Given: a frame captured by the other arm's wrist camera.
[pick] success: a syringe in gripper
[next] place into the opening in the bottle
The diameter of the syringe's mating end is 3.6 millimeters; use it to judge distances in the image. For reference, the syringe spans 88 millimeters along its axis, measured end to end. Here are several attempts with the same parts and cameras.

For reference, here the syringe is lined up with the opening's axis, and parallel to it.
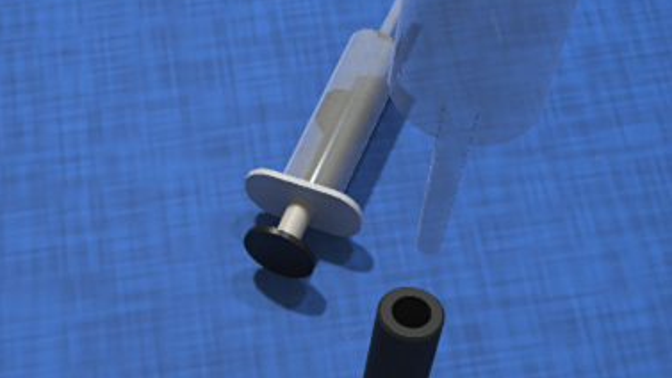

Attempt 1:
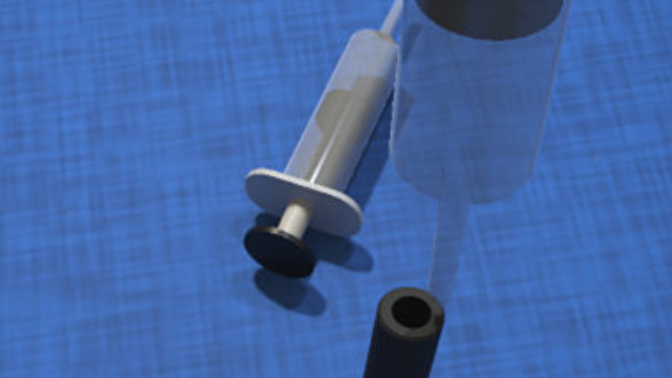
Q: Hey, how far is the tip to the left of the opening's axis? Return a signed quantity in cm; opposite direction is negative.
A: -0.3
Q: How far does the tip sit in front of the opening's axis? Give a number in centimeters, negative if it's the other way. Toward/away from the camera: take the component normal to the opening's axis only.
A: -0.1
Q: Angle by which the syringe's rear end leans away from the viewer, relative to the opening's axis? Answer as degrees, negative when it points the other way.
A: 2
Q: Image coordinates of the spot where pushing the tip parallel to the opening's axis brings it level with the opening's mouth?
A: (435, 310)
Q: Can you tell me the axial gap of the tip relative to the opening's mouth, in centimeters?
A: 0.3 cm

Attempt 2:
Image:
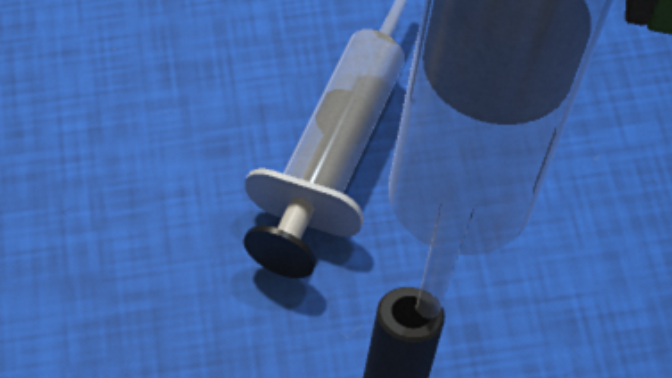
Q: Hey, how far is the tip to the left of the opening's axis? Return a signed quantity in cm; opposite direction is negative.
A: -0.2
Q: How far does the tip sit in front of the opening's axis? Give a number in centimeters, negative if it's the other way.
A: -0.1
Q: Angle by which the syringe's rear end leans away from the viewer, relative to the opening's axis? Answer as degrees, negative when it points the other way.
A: -6
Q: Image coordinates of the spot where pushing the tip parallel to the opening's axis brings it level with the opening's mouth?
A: (427, 309)
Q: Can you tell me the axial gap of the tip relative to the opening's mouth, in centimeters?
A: 0.0 cm

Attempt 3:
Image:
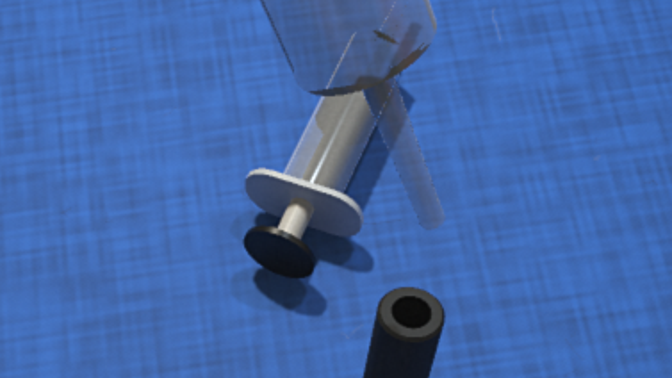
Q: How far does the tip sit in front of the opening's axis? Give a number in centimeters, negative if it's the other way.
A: -0.3
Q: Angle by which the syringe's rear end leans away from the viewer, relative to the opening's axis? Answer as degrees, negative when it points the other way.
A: 6
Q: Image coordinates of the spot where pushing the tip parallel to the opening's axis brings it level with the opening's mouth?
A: (415, 290)
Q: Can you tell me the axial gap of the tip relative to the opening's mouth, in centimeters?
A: 1.3 cm

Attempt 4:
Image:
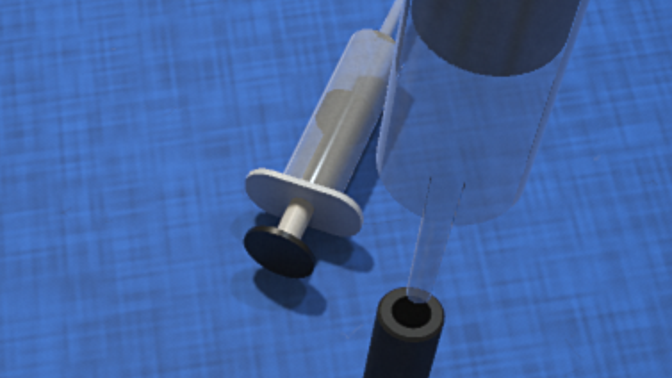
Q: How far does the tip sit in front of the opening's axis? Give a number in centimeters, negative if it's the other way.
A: 0.2
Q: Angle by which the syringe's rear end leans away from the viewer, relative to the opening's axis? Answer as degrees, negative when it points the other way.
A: -4
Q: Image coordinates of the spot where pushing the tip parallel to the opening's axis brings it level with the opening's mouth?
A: (411, 324)
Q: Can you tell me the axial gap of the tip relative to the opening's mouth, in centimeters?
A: 0.6 cm

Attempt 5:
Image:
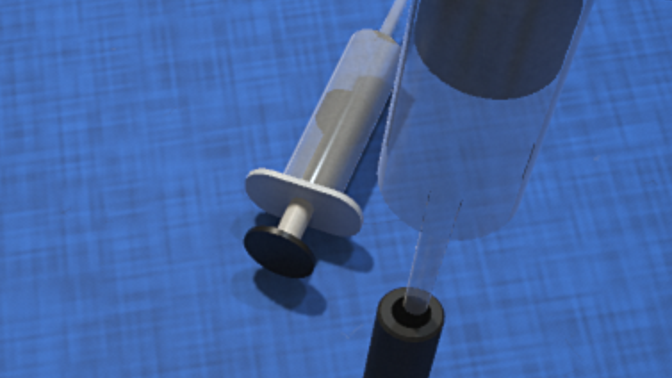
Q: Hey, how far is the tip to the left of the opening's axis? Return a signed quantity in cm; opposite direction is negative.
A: 0.0
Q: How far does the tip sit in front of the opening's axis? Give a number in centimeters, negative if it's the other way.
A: 0.0
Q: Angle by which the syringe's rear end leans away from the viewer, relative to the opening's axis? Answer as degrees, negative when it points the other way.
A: -3
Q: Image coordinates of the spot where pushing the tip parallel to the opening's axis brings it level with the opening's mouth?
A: (413, 310)
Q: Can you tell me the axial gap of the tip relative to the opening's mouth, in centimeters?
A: 0.1 cm

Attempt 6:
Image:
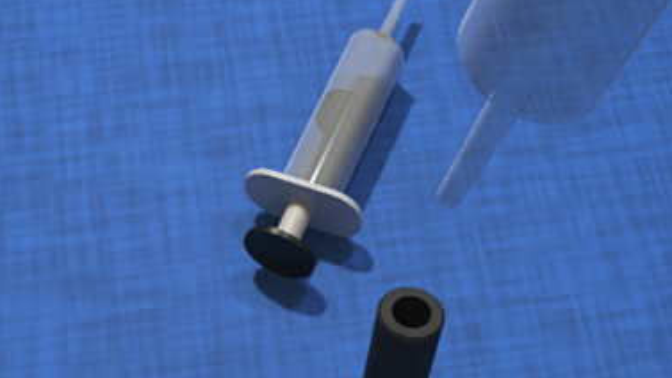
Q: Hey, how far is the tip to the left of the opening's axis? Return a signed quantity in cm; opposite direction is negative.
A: -0.1
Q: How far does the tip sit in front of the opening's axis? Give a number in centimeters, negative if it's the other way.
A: -0.5
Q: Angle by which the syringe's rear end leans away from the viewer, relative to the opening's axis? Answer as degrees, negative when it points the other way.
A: -4
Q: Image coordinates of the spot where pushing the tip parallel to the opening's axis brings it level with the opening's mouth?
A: (427, 285)
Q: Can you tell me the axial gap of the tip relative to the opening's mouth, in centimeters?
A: 1.6 cm

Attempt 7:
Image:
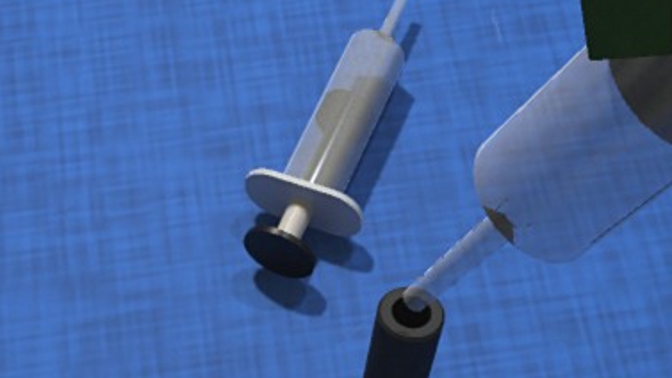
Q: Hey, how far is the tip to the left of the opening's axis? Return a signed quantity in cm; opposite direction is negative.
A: 0.0
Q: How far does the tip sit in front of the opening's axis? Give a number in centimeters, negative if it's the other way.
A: 0.2
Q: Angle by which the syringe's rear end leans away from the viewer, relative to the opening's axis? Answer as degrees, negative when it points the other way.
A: -1
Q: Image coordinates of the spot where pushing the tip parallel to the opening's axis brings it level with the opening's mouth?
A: (408, 323)
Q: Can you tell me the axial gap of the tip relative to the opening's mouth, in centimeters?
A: 0.5 cm
